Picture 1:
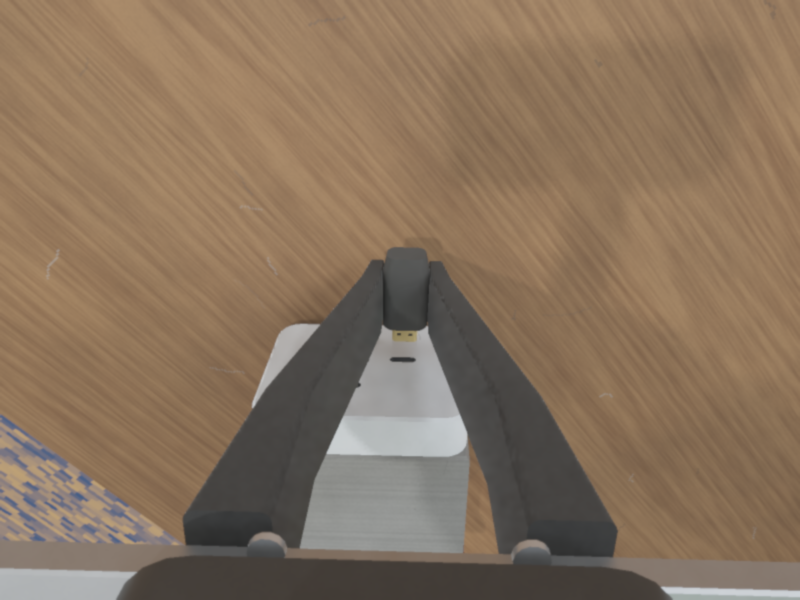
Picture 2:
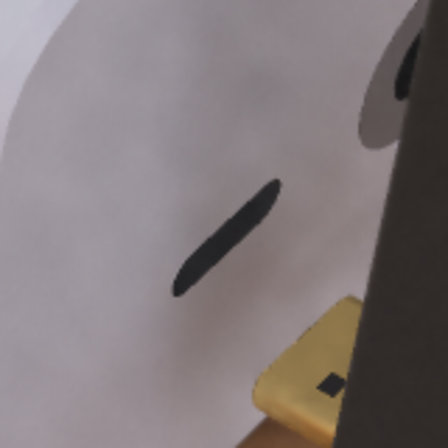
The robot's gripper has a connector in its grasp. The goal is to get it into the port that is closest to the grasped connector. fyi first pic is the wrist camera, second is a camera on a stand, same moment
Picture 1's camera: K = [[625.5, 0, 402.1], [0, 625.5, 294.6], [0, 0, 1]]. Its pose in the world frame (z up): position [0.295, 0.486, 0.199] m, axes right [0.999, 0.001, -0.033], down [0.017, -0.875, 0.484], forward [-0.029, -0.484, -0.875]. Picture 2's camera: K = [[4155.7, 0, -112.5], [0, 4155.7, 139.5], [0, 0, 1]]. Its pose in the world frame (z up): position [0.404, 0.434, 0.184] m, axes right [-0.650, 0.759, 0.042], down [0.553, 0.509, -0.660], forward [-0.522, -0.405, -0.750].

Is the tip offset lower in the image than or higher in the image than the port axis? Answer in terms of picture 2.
Lower
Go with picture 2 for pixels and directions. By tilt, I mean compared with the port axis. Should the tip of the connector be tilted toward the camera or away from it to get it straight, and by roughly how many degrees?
Toward the camera, 7°
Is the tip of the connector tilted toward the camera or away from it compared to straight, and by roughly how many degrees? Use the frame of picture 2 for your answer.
Away from the camera, 7°
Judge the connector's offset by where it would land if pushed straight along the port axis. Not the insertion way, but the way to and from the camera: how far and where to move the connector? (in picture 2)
3 mm closer to the camera
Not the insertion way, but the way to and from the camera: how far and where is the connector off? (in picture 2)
3 mm too far from the camera
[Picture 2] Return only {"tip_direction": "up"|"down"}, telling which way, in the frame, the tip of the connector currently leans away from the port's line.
{"tip_direction": "down"}
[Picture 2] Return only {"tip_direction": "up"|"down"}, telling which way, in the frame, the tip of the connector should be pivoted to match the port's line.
{"tip_direction": "up"}
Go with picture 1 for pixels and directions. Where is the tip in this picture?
(404, 339)
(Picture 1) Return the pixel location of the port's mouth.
(402, 359)
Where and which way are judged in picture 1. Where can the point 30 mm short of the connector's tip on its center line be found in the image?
(406, 264)
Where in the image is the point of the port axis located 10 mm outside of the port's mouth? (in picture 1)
(402, 334)
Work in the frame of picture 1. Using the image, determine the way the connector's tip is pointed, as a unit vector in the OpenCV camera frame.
[-0.02, 0.81, 0.59]
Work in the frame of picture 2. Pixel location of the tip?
(300, 349)
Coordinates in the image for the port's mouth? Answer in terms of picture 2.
(226, 237)
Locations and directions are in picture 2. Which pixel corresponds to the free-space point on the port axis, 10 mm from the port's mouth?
(391, 345)
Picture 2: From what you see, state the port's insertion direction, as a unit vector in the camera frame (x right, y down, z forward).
[-0.76, -0.51, 0.41]
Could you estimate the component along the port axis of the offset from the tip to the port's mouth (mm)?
5 mm
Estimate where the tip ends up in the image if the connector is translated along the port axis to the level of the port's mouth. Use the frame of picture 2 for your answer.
(213, 291)
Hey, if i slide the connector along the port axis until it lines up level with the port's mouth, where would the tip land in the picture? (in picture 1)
(404, 353)
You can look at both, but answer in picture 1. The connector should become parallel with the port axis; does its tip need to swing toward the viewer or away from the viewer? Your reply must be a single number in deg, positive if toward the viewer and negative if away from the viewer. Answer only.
7
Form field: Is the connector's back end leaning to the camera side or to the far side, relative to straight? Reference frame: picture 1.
The back end leans 7° to the camera side.
